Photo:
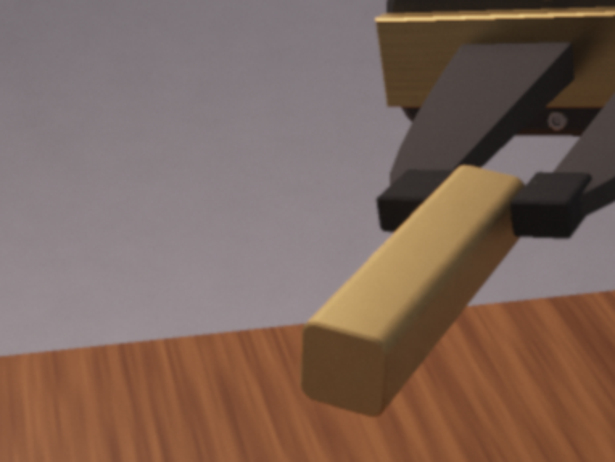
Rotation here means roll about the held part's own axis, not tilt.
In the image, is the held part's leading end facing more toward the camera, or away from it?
toward
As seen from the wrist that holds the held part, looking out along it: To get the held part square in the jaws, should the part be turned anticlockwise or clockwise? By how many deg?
12 deg clockwise
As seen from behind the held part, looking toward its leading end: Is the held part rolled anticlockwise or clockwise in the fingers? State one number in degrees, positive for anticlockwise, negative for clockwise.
12
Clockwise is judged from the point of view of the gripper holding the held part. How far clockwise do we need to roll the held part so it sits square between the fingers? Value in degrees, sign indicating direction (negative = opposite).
12
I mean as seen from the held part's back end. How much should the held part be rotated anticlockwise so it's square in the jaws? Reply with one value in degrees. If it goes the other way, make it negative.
-12
